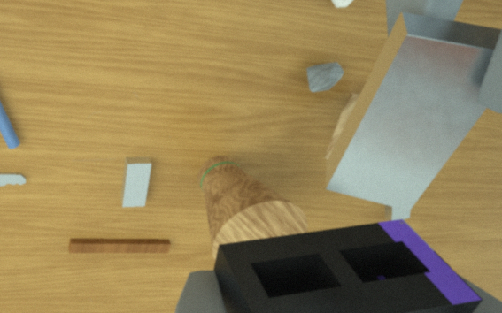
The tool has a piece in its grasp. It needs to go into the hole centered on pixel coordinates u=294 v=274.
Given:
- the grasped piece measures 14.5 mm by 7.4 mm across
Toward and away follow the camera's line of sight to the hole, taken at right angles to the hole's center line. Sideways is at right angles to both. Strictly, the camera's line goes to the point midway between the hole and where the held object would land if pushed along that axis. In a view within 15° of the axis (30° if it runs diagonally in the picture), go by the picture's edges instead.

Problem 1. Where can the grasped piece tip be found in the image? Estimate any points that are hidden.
(365, 186)
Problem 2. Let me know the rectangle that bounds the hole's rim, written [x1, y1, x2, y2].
[249, 253, 342, 298]
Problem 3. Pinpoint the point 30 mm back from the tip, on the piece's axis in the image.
(449, 48)
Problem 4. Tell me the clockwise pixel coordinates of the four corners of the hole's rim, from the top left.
(249, 263), (318, 253), (342, 286), (268, 298)
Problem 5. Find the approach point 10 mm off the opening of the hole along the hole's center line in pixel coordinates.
(307, 240)
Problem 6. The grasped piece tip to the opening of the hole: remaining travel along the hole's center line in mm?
18.4 mm
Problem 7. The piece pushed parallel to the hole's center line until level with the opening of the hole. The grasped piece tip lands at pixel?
(336, 251)
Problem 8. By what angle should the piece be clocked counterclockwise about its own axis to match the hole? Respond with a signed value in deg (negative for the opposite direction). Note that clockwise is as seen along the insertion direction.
30
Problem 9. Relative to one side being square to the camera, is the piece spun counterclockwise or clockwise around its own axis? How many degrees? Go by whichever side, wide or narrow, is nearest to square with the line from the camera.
counterclockwise, 21°
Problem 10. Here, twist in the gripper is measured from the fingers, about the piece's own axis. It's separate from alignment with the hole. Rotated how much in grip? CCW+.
-30°
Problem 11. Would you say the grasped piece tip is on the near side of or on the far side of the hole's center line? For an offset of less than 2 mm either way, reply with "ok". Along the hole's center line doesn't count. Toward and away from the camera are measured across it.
far side
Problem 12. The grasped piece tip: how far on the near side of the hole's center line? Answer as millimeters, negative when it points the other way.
-11.2
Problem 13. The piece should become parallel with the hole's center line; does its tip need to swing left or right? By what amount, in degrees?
right, 5°
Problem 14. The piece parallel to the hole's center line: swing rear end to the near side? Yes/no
no
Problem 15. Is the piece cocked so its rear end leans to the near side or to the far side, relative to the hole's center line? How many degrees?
near side, 6°
